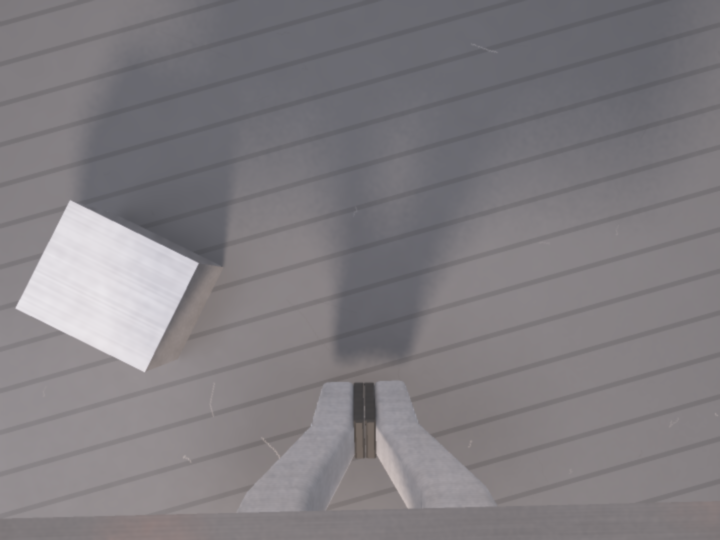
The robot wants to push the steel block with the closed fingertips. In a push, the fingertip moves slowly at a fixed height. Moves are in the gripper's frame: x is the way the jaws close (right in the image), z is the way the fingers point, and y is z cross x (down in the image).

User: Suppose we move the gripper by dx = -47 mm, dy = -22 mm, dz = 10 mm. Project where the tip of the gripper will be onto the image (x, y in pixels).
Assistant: [175, 307]

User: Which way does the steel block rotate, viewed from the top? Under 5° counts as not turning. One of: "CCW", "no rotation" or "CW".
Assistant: no rotation

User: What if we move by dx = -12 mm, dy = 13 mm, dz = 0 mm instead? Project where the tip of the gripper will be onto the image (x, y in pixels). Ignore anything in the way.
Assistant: [318, 442]

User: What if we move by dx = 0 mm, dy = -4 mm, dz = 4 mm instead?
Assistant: [363, 377]

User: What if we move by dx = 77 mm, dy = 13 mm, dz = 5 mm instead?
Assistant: [656, 422]

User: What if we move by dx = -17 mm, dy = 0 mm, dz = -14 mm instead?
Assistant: [290, 437]
